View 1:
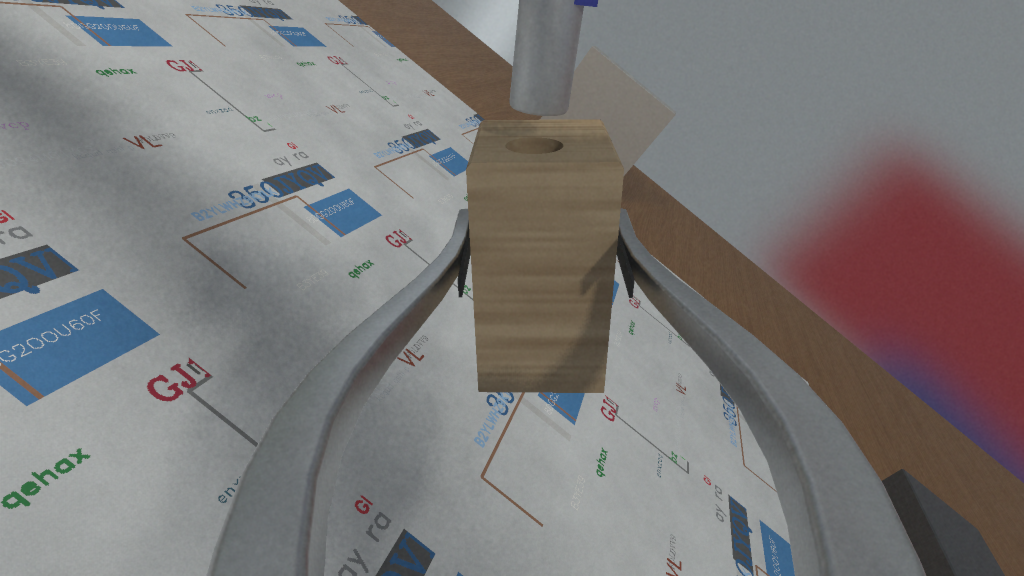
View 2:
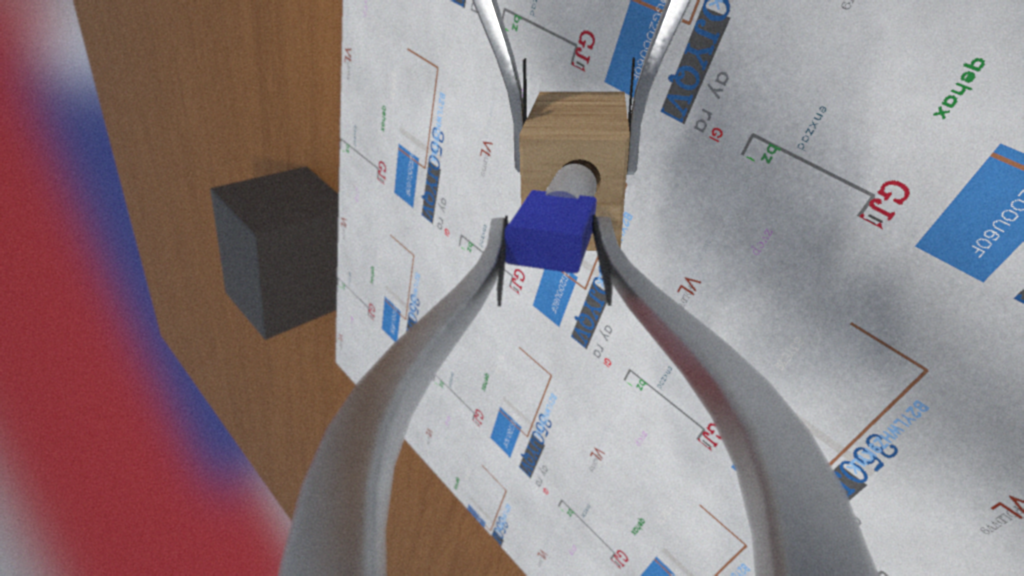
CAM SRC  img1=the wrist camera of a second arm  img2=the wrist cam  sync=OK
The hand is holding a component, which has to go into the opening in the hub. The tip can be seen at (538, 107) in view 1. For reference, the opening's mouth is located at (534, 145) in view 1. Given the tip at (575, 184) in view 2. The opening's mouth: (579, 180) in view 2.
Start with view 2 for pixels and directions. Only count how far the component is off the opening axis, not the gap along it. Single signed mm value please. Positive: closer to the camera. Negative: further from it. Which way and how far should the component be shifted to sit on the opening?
-2
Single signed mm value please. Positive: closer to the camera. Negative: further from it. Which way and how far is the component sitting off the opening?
2
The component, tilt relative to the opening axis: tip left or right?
Right
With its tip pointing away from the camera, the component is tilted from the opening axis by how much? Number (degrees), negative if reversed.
1
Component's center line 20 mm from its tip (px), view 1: (550, 13)
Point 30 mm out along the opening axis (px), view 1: (535, 8)
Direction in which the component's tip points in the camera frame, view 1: [-0.10, 0.84, 0.53]
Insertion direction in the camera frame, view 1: [0.01, 0.86, 0.50]
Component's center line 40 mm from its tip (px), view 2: (549, 235)
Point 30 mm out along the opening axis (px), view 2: (574, 216)
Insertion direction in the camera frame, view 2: [0.14, -0.51, 0.85]
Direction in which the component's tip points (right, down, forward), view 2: [0.26, -0.48, 0.84]
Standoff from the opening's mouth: 9 mm
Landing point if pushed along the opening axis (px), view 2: (576, 174)
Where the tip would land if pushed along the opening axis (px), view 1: (538, 147)
